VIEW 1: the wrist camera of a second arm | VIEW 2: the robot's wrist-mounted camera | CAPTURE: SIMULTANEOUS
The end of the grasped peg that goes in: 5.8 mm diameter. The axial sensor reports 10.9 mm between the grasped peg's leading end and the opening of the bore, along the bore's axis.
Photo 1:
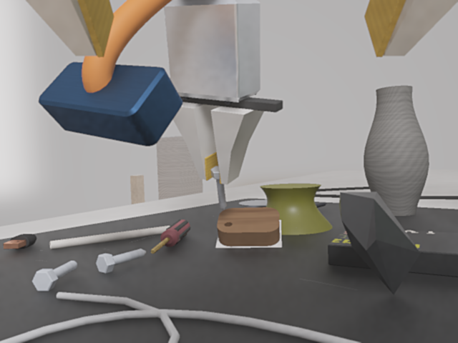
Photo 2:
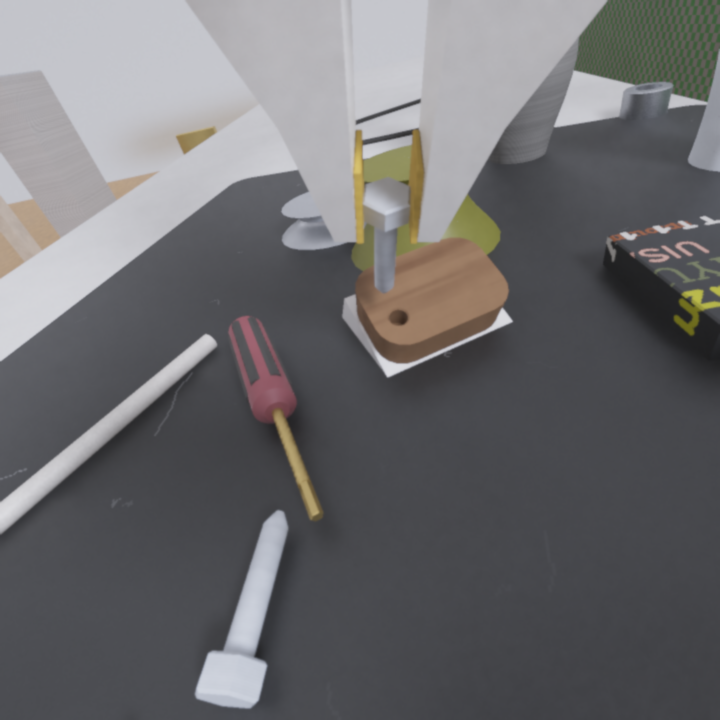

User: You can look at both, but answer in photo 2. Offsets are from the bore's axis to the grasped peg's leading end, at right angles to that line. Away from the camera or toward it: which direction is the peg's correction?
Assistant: Toward the camera.
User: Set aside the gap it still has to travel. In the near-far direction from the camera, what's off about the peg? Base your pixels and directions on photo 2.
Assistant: It's too far from the camera.
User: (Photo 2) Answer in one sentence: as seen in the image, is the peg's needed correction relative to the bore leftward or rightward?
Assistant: Its needed correction is rightward.
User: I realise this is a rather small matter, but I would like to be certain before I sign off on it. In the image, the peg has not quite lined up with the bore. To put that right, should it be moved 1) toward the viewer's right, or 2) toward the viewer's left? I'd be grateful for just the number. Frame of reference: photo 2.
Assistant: 1
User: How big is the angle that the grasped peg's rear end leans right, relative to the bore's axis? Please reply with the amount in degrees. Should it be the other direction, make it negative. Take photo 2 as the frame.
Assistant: 0
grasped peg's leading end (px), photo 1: [223, 209]
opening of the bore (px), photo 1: [228, 223]
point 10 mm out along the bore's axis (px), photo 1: [227, 213]
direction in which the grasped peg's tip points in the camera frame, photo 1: [0.09, 0.88, 0.46]
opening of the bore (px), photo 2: [398, 316]
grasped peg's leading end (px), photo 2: [384, 290]
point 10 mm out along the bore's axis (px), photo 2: [400, 298]
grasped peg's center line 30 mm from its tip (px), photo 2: [386, 213]
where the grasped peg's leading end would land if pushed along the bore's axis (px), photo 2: [383, 311]
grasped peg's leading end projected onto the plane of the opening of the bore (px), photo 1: [224, 220]
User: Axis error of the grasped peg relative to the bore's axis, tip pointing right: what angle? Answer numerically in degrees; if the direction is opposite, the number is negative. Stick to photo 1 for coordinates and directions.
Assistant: 0
